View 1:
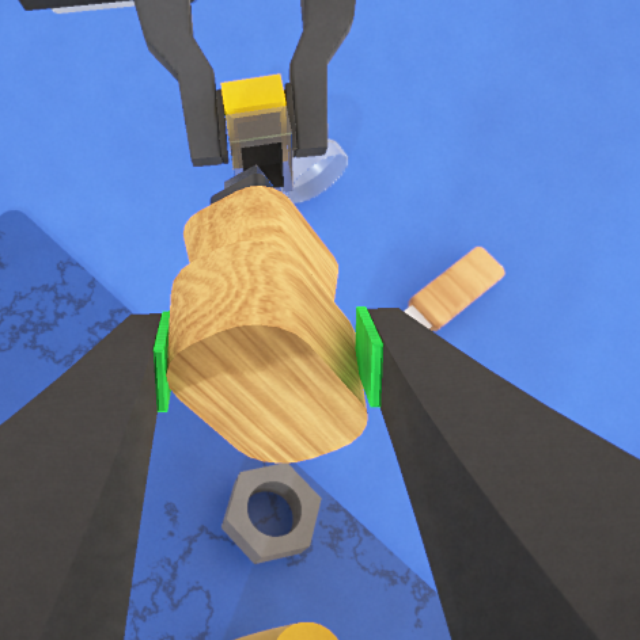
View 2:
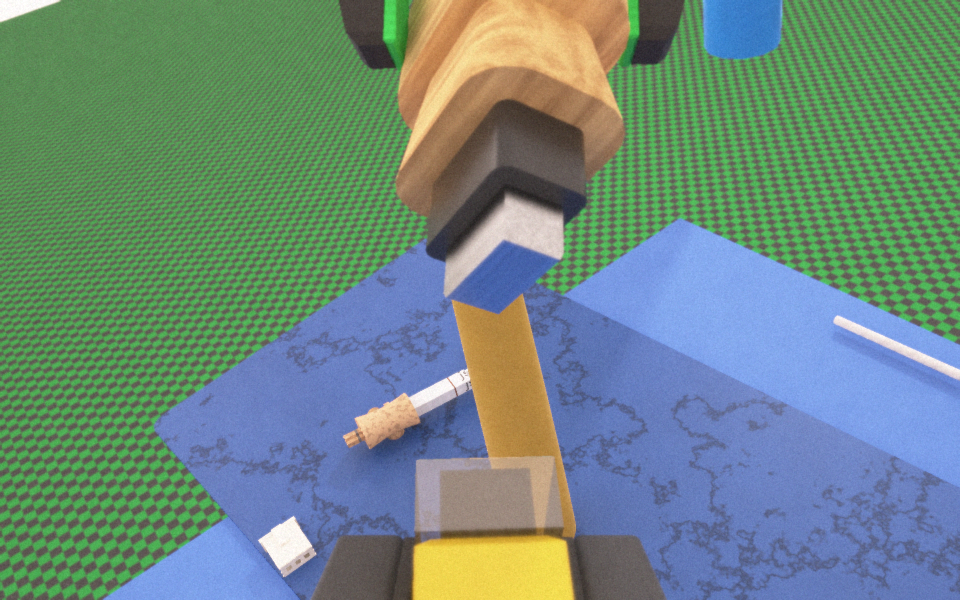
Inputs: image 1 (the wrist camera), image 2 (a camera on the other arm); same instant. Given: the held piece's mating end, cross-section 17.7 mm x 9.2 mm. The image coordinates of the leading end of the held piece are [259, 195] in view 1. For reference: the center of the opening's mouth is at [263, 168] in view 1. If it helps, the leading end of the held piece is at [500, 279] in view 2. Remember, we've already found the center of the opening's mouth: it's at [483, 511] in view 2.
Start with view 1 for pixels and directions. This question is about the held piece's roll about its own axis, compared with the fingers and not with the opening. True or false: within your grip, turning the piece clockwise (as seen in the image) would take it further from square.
False
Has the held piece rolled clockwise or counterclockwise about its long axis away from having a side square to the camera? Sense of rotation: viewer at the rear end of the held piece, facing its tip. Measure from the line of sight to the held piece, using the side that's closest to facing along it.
Counterclockwise
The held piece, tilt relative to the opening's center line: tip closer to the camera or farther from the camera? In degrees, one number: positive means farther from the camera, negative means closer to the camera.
15
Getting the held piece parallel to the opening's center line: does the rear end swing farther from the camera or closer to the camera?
Farther
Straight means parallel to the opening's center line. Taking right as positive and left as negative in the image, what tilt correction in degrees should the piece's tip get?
-4°
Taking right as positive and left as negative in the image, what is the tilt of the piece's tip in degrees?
4°
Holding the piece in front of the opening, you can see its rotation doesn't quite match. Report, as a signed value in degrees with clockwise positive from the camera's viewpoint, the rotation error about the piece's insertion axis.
-27 degrees
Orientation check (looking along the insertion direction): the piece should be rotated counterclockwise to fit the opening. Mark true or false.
False
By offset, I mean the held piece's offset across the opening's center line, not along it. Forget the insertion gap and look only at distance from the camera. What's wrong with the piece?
Too close to the camera.
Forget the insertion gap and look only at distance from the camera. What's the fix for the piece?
Move it away from the camera.
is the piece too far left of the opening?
yes
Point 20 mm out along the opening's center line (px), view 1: [273, 225]
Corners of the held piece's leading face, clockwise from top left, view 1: [225, 180], [256, 164], [291, 209], [262, 224]
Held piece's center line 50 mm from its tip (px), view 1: [267, 348]
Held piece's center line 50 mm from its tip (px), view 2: [508, 39]
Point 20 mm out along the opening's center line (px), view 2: [477, 395]
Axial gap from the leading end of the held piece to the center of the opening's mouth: 24 mm
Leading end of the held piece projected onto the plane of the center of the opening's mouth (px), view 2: [513, 419]
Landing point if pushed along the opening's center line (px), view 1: [247, 121]
